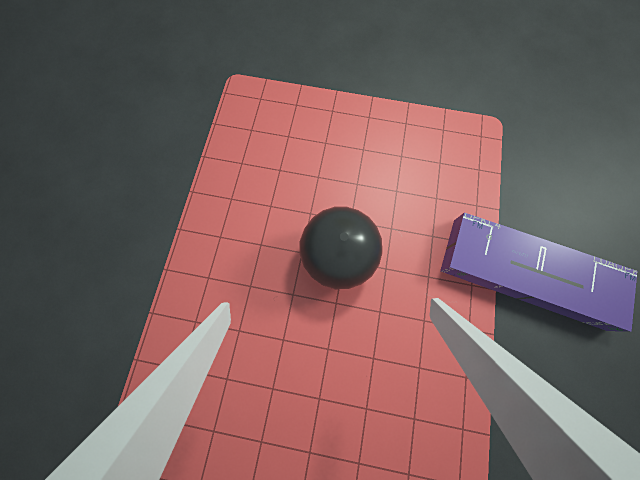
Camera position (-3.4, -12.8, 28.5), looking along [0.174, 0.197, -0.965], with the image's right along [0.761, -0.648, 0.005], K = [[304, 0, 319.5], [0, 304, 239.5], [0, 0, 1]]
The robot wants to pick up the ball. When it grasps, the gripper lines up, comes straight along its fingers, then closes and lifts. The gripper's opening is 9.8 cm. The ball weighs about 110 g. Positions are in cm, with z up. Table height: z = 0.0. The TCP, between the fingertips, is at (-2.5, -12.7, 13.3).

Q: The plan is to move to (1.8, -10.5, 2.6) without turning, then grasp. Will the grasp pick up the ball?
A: Yes

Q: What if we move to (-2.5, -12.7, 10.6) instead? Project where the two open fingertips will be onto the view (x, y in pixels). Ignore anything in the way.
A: (243, 313) and (413, 309)

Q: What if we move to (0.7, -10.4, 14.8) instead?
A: (247, 227) and (453, 223)

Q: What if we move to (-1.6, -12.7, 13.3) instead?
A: (246, 299) and (444, 295)

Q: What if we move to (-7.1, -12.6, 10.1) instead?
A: (179, 367) and (353, 363)

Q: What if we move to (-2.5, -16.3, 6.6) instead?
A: (289, 357) and (433, 353)

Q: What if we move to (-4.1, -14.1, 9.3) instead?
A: (240, 350) and (404, 346)

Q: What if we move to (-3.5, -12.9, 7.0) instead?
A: (245, 327) and (389, 324)
